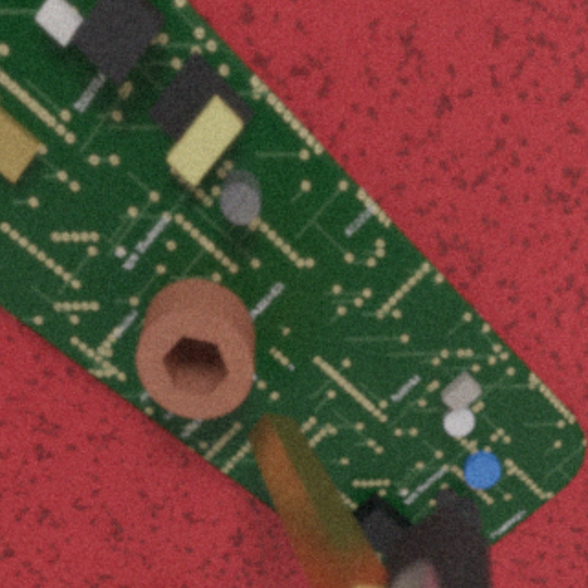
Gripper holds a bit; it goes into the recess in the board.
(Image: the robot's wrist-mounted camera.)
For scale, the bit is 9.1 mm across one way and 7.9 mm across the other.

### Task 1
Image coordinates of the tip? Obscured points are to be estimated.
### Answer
(274, 438)
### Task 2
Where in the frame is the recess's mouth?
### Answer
(195, 366)
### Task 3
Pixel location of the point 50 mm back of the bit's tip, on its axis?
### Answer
(345, 579)
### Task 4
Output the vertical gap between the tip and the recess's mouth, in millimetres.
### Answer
1 mm
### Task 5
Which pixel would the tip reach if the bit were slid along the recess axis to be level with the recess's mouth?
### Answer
(274, 435)
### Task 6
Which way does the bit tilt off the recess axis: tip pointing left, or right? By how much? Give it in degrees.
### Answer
Left, 8°
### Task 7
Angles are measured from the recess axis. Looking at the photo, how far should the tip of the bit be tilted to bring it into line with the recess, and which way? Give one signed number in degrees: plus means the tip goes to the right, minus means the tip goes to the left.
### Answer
8°
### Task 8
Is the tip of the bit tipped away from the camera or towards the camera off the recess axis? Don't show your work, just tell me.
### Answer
Away
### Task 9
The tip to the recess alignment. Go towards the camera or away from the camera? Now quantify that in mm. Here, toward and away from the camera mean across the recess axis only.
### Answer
Towards, 10 mm
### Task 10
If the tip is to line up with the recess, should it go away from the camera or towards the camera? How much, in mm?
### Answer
Towards, 10 mm
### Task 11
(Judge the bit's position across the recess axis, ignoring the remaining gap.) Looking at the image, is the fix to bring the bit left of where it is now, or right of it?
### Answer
The fix is to bring it left.
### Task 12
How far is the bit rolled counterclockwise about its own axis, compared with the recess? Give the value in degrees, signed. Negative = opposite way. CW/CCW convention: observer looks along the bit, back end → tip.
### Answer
0
